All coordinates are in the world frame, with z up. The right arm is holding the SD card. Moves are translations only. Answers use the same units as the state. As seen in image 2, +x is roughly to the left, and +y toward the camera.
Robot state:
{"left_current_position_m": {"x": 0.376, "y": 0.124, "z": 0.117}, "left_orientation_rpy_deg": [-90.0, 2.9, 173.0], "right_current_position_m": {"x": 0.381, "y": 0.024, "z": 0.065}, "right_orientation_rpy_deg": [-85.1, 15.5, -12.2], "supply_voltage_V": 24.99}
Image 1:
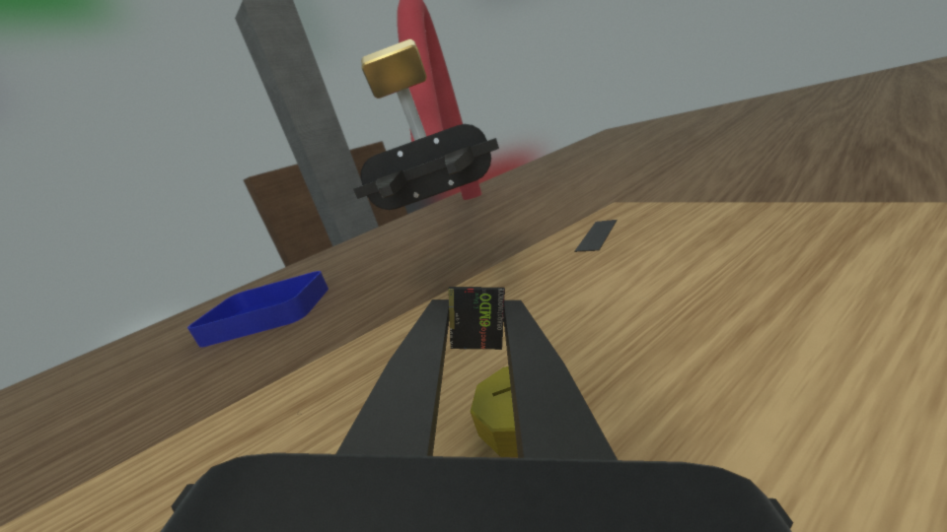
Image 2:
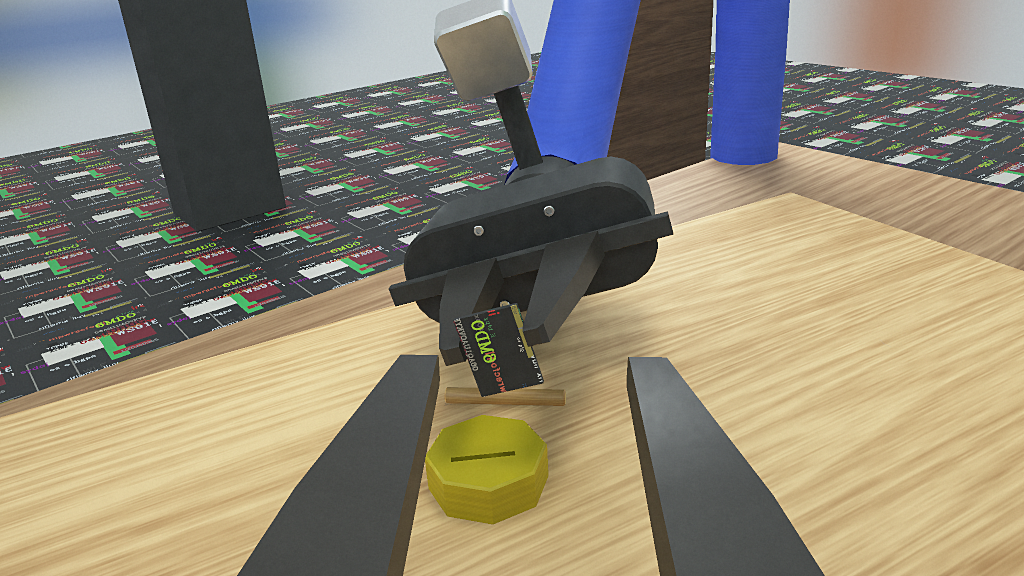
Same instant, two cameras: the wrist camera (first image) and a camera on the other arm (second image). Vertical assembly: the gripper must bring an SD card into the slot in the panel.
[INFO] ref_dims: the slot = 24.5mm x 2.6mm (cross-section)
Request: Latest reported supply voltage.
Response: 24.99 V
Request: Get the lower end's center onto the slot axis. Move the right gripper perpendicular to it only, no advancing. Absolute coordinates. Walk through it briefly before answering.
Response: Now at {"x": 0.381, "y": 0.024, "z": 0.065}
Move by {"x": 0.013, "y": 0.000, "z": 0.000}
x: 0.381 + 0.013 = 0.394
y: 0.024 + 0.000 = 0.024
z: 0.065 + 0.000 = 0.065
Final answer: {"x": 0.394, "y": 0.024, "z": 0.065}
